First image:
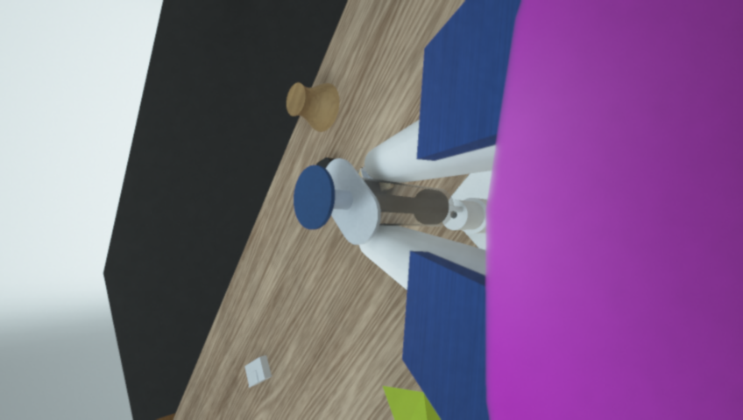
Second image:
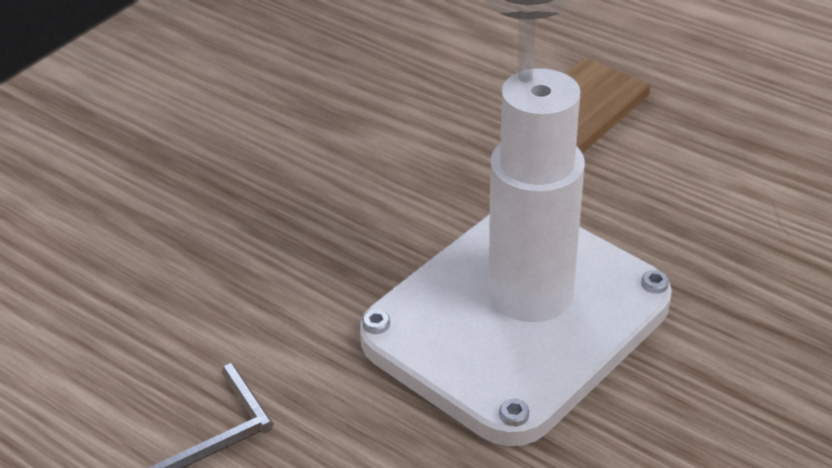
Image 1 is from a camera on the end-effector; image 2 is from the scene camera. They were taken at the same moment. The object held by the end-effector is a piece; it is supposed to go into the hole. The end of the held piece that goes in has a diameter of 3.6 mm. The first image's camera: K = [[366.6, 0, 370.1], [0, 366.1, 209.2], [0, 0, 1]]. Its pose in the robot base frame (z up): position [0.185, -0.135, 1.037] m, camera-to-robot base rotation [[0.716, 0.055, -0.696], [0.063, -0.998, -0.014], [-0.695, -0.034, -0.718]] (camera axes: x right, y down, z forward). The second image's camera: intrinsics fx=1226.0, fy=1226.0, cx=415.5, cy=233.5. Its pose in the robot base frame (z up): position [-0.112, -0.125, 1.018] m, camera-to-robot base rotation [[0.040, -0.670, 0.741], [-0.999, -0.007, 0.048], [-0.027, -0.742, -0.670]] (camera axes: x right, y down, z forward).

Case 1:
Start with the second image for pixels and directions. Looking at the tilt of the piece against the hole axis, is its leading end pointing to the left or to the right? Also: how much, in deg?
0°

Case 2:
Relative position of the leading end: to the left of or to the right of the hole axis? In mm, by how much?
3.1 mm left

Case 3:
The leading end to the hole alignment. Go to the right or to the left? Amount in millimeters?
3.1 mm right

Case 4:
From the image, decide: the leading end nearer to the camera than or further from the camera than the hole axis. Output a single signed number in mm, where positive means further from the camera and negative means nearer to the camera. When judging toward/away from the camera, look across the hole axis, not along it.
+3.8

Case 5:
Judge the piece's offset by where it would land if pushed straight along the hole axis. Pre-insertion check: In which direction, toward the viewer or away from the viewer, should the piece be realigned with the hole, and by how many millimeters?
Toward the viewer, 3.8 mm

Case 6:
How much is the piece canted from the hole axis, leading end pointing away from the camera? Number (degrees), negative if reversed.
+2
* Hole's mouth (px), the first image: [453, 214]
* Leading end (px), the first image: [461, 209]
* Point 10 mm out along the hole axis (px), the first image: [442, 214]
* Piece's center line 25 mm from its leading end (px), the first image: [430, 206]
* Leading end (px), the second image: [525, 78]
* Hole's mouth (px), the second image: [541, 90]
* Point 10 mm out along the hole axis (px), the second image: [543, 48]
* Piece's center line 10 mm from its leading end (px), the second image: [527, 36]
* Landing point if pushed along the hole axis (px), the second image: [525, 79]
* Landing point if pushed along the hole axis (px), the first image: [461, 209]

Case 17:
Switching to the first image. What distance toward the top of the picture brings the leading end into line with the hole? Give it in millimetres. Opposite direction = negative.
-2.9

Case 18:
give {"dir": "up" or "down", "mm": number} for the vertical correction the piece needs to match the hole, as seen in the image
{"dir": "down", "mm": 2.9}

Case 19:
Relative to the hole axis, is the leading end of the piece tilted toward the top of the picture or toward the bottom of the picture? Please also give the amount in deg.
1° down

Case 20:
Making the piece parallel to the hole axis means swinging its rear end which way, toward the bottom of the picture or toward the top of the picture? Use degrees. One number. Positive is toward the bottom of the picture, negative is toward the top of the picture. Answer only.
+1
